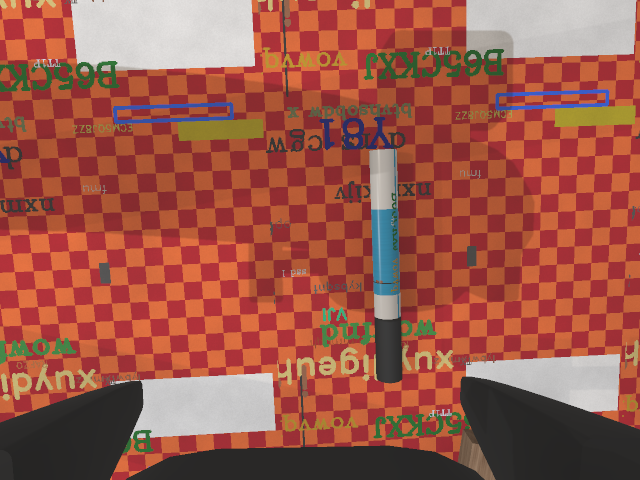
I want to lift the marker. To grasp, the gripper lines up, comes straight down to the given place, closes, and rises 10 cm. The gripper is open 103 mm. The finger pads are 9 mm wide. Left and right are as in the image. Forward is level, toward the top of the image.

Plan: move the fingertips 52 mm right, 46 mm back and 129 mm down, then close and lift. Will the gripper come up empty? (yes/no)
no

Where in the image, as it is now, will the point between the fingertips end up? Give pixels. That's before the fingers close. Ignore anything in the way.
(385, 365)
